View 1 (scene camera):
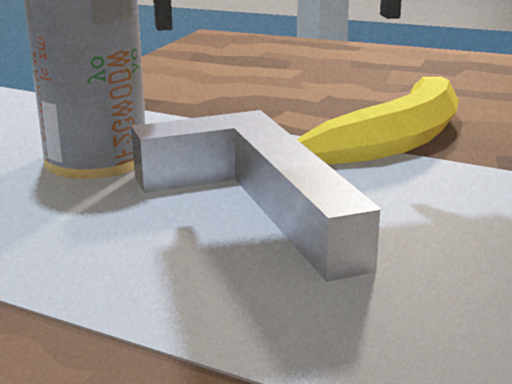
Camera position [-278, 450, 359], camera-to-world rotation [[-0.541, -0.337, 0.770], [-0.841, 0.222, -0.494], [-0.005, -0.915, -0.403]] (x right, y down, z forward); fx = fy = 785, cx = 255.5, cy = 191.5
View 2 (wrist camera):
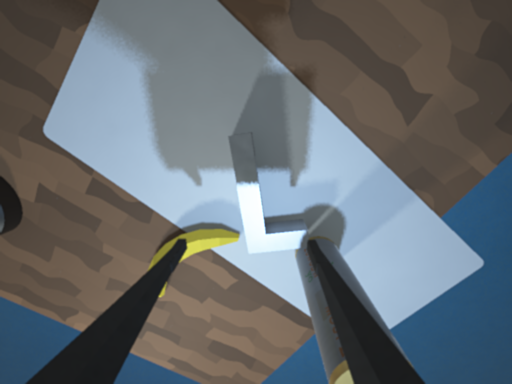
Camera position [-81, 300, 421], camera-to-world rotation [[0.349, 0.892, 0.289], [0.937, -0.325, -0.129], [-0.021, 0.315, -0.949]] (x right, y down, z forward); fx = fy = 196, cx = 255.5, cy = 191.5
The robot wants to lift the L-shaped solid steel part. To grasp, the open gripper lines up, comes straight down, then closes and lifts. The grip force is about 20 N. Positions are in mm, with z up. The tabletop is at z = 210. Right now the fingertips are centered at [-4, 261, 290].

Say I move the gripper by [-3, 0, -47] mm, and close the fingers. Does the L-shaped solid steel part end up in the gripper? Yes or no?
No
